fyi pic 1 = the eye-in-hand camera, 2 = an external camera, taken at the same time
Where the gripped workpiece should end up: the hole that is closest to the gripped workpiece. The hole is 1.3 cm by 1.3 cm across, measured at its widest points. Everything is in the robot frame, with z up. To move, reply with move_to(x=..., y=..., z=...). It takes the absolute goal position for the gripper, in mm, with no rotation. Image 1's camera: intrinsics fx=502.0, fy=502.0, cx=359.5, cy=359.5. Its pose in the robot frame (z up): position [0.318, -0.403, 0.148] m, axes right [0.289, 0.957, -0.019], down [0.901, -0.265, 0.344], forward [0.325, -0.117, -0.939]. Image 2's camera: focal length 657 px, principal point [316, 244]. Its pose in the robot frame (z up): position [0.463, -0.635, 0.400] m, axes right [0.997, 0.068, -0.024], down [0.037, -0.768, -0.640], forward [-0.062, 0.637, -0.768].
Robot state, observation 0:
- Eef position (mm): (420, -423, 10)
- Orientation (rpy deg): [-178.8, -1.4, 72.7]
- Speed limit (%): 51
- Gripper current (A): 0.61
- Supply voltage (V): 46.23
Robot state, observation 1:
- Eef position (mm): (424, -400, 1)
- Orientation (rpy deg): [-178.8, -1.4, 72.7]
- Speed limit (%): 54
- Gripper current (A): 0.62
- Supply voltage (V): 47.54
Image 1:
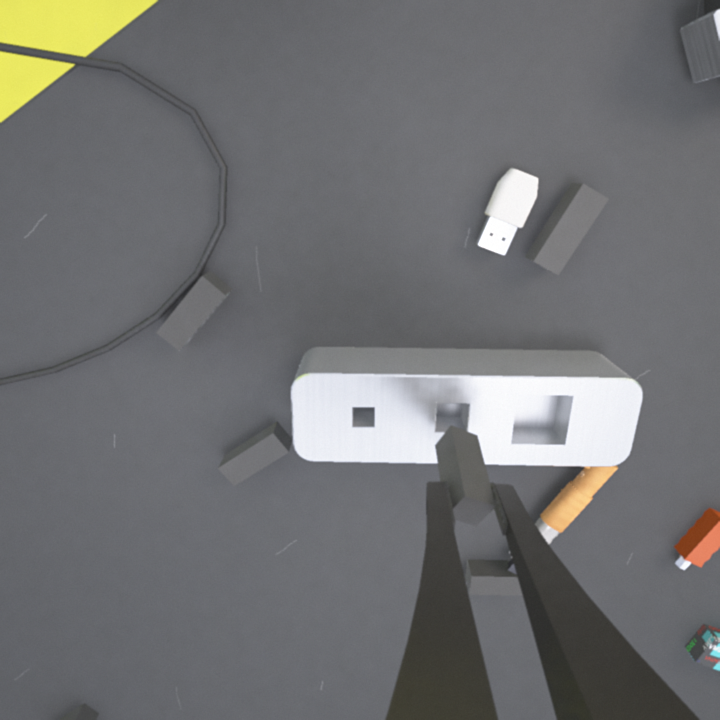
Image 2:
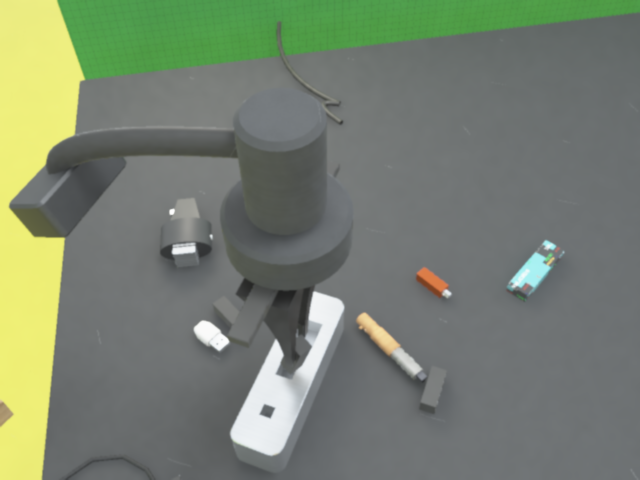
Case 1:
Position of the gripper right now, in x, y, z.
(424, -400, 1)

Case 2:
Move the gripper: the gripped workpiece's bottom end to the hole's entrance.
move_to(x=420, y=-399, z=-9)

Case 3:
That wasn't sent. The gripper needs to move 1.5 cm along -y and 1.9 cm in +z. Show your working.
Now at (424, -400, 1)
Move by (0, -15, 19)
x: 424 + 0 = 424
y: -400 - 15 = -415
z: 1 + 19 = 20
Answer: move_to(x=424, y=-415, z=20)

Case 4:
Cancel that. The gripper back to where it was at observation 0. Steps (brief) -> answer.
Now at (424, -400, 1)
Move by (-4, -23, 9)
x: 424 - 4 = 420
y: -400 - 23 = -423
z: 1 + 9 = 10
Answer: move_to(x=420, y=-423, z=10)
